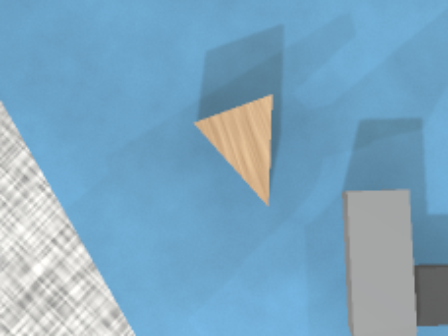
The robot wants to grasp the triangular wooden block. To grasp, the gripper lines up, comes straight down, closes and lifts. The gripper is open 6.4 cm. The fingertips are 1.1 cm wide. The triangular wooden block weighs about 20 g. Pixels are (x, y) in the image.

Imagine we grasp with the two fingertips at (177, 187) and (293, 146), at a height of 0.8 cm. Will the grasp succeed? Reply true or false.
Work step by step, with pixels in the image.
Way in: clear.
The fingers overlap it by 2.2 cm from their tips.
Width at the pads: 2.2 cm
Once gripped, the pads press on it about 20° from head-on.
Weight: about 20 g
Center of mass: (244, 142), 1.0 cm horizontally from the middle of where it's gripped
The pads can hold that.
Answer: true
